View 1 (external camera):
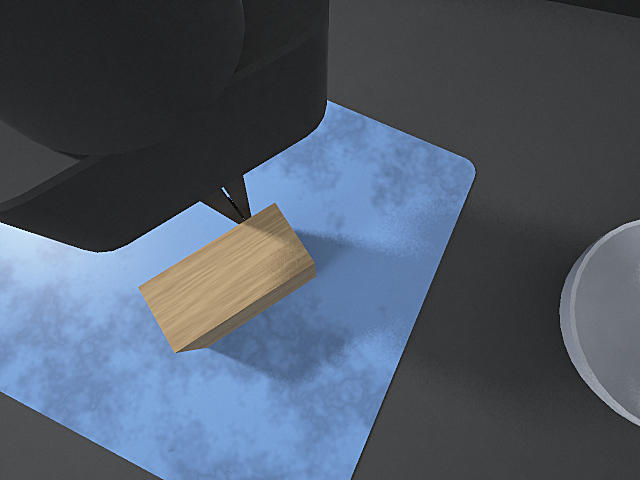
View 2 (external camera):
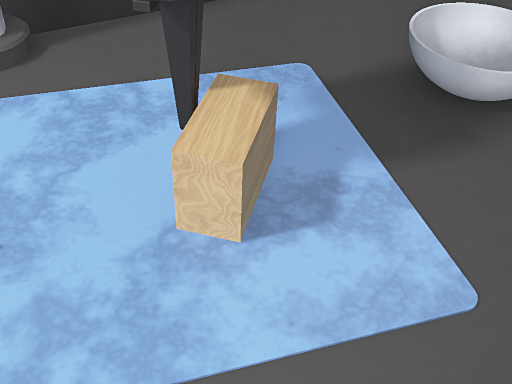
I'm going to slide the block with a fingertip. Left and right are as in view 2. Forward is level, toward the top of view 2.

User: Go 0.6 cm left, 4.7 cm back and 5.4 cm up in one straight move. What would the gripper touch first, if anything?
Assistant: Nothing
